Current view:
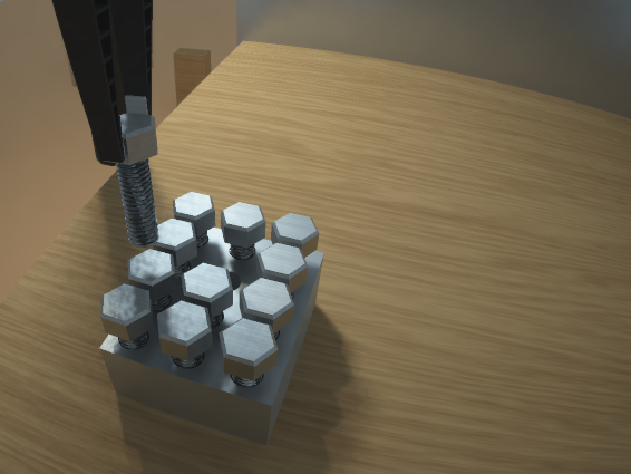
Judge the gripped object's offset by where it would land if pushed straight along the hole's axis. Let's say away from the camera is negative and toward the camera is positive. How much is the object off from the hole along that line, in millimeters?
+8 mm
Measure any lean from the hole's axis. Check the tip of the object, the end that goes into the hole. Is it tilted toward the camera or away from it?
Toward the camera
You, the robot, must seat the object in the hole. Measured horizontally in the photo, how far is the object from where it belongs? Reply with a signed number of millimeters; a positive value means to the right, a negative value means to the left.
-43 mm
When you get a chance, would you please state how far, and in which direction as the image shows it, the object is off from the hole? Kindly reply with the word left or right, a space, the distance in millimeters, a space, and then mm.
left 43 mm
